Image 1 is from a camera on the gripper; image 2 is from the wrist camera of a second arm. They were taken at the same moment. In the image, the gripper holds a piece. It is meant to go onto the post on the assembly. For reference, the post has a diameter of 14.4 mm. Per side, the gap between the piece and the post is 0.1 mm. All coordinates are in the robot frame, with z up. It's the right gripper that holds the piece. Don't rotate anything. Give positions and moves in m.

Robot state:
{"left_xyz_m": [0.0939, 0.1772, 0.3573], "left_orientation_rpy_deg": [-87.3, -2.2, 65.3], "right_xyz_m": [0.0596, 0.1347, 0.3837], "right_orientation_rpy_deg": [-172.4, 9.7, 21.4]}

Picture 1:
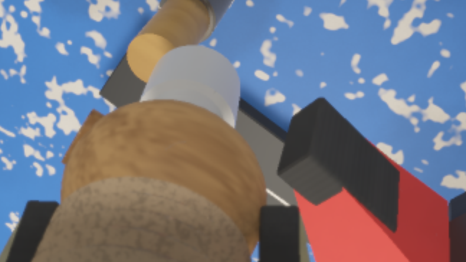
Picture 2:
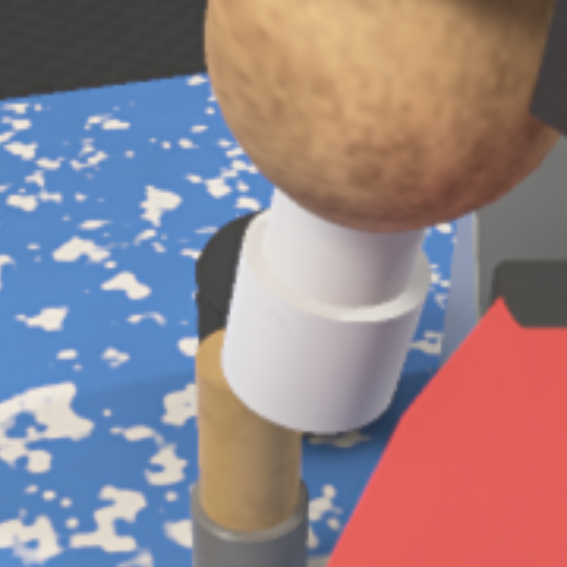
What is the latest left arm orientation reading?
[-87.3, -2.2, 65.3]
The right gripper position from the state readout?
[0.0596, 0.1347, 0.3837]
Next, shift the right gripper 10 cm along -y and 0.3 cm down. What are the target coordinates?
[0.0596, 0.0347, 0.3807]
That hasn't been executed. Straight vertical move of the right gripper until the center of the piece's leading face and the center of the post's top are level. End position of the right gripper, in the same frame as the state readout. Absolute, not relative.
[0.0596, 0.1347, 0.3768]
